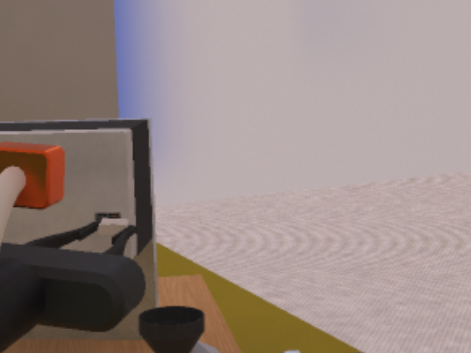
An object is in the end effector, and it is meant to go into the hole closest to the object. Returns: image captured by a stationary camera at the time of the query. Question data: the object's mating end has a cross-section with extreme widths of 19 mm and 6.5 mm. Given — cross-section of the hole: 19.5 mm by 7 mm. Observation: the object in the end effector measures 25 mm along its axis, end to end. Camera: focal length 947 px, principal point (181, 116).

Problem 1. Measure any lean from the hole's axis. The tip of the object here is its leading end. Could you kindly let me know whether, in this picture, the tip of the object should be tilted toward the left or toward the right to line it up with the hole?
The tip should be tilted toward the right.
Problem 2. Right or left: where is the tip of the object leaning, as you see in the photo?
left
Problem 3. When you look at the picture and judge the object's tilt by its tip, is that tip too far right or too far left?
The tip is too far left.
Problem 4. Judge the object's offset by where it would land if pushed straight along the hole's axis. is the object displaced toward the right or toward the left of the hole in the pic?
toward the right
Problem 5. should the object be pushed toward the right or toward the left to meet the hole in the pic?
toward the left
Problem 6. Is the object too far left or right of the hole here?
right
